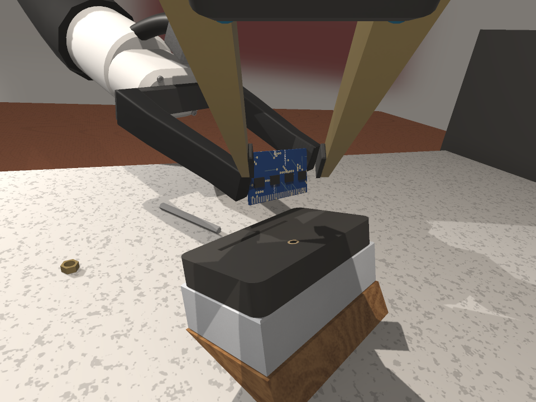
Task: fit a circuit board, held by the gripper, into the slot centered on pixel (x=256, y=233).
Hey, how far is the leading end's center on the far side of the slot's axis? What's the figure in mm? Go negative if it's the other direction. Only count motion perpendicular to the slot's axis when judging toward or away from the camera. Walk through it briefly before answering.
Leading end at x=280, y=198, slot at x=256, y=233
Gap along the axis ≈ 16.4 mm
Pushed straight in, it lands at x=282, y=221
Its miss has a component of 8.8 px to the far side
Scale that way ≈ 0.49 px/mm
Offset = 8.8 / 0.49 = 18.0 mm
Answer: 18.0

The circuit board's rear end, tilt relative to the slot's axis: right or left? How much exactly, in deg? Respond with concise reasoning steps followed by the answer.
Leading end at x=280, y=198
30 mm back along its center line: x=279, y=152
If it were straight, that would be at x=275, y=152
The difference has a component of 3.5 px right
At about 1.57 px/mm, that's 3.5 / 1.57 = 2.2 mm
Its rear end leans asin(2.2 / 30) = 4° that way, so its leading end points left
Answer: right, 4 degrees

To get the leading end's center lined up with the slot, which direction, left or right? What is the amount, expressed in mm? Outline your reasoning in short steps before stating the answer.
Leading end at x=280, y=198, slot at x=256, y=233
Gap along the axis ≈ 16.4 mm
Pushed straight in, it lands at x=282, y=221
Its miss has a component of 27.4 px right
Scale that way ≈ 1.56 px/mm
Offset = 27.4 / 1.56 = 17.6 mm
Answer: left, 17.6 mm

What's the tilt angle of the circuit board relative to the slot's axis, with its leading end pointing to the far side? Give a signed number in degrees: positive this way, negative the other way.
-3

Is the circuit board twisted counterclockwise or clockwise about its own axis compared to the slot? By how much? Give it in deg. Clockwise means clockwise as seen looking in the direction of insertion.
0 degrees

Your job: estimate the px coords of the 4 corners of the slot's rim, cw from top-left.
x=217, y=249, x=284, y=219, x=288, y=220, x=221, y=250

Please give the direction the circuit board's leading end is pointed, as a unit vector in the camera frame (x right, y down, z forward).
[0.03, 0.98, 0.19]

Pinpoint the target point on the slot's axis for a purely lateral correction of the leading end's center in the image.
x=253, y=208
